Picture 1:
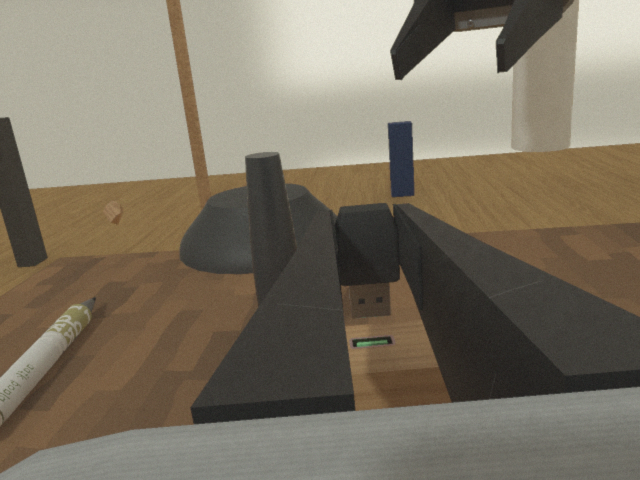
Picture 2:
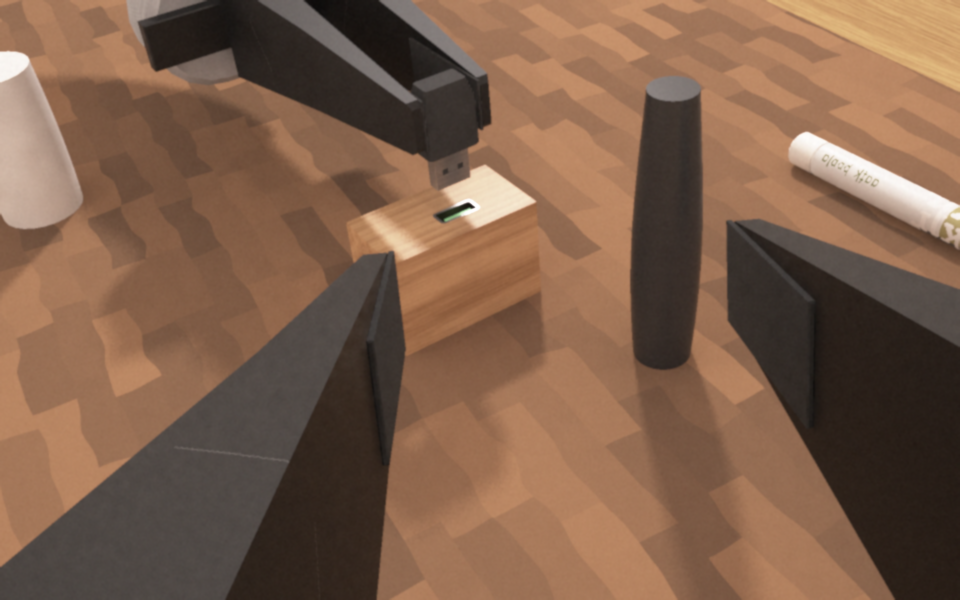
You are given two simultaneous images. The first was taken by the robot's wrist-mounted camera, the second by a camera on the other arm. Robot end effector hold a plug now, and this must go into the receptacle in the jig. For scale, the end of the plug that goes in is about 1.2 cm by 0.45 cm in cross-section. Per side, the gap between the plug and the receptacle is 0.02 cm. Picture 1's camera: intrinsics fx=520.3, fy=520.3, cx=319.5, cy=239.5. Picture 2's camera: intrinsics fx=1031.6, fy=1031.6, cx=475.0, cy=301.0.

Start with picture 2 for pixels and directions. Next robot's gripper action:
Shift the plug 1 mm right and 1 mm towards the camera. Then push it straight in.
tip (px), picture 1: (370, 314)
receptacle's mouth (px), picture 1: (372, 341)
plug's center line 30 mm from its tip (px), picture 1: (365, 220)
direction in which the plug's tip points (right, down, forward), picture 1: [0.09, 0.94, 0.32]
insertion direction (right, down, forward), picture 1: [0.09, 0.94, 0.32]
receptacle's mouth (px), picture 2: (456, 211)
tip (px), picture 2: (450, 181)
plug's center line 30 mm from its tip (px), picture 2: (440, 92)
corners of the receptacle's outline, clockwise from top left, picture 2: (434, 215), (468, 200), (477, 207), (443, 222)
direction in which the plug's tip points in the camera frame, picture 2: [0.08, 0.78, 0.62]
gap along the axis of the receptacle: 10 mm
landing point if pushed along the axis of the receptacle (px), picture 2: (453, 209)
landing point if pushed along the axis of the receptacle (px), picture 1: (372, 343)

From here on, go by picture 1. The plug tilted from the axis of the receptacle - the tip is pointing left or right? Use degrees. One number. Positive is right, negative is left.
-0.2
